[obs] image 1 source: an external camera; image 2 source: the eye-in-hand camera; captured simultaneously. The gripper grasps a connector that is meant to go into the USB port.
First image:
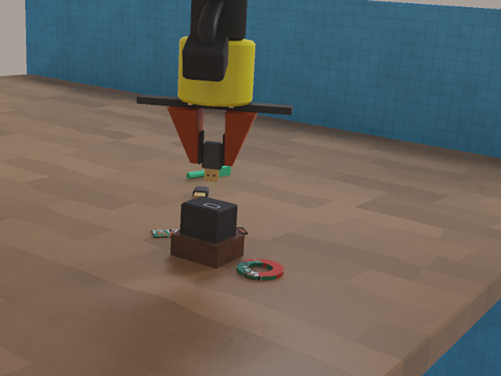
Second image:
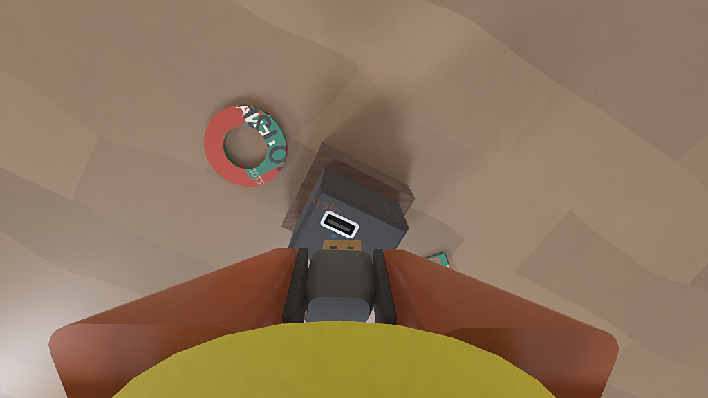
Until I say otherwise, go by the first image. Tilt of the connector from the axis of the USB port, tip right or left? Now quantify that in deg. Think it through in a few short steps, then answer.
Tip at (211, 180)
30 mm back along its center line: (213, 147)
If it were straight, that would be at (212, 147)
The difference has a component of 0.3 px right
At about 1.17 px/mm, that's 0.3 / 1.17 = 0.3 mm
Its tail end leans asin(0.3 / 30) = 1° that way, so its tip points left
So: left, 1°

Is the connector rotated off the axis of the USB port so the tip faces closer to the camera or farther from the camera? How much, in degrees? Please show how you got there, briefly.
If it were straight, the connector would be seen about 75° from end-on
It's seen about 72° from end-on
Its tail end leans 75 - 72 = 3° closer to the camera, so its tip points farther from the camera
So: farther, 3°

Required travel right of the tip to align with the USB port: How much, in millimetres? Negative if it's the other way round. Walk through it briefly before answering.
Tip at (211, 180), USB port at (211, 205)
Gap along the axis ≈ 23.3 mm
Pushed straight in, it lands at (209, 206)
Its miss has a component of 1.9 px left
Scale that way ≈ 1.14 px/mm
Offset = 1.9 / 1.14 = 1.7 mm
So: 1.7

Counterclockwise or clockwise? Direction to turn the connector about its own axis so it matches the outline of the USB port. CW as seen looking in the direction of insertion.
clockwise

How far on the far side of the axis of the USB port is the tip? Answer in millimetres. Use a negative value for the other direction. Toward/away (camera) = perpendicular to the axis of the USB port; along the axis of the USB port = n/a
-3.0
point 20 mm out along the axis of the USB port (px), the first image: (212, 183)
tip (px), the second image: (342, 246)
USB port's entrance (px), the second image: (339, 224)
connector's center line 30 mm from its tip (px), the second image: (339, 300)
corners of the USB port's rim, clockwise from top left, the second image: (328, 213), (356, 226), (350, 236), (323, 223)
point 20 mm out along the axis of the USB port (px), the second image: (338, 249)
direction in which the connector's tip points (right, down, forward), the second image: [0.01, -0.31, 0.95]
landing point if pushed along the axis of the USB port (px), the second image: (342, 217)

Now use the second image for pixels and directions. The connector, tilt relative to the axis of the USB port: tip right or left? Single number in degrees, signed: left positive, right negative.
-1

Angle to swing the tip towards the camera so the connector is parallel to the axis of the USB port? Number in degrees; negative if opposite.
3
